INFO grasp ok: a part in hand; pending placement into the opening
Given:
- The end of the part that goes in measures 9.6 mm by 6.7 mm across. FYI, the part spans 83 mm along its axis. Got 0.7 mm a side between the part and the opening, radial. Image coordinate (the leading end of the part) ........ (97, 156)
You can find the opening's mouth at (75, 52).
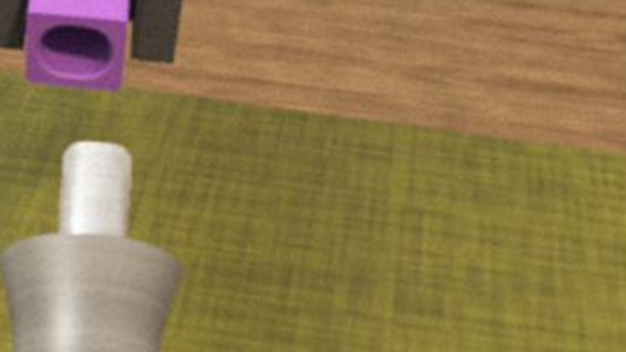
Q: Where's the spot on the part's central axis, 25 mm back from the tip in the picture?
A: (87, 312)
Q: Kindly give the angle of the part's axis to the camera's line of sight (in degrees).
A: 53 degrees
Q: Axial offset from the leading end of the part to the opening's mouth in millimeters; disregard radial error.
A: 21.2 mm
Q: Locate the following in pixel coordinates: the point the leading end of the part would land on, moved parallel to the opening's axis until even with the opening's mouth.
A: (103, 70)
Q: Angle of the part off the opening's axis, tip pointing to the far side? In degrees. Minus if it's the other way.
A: -16
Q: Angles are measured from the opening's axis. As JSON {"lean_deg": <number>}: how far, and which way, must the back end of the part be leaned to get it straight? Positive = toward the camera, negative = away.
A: {"lean_deg": 16}
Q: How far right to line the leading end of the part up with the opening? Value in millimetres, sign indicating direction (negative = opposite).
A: -4.5
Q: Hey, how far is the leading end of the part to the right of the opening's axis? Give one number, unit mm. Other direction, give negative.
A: 4.5
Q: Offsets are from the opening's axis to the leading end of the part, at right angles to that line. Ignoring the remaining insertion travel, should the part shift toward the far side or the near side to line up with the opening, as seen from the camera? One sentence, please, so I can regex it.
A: It should shift toward the near side.
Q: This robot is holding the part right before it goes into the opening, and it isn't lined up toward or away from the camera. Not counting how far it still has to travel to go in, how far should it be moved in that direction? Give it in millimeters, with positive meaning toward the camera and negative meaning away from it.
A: +2.5 mm
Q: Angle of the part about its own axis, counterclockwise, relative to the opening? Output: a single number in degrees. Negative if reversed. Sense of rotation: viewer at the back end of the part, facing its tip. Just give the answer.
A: 0
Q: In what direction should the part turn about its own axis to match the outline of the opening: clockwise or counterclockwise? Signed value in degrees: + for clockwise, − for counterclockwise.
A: 0
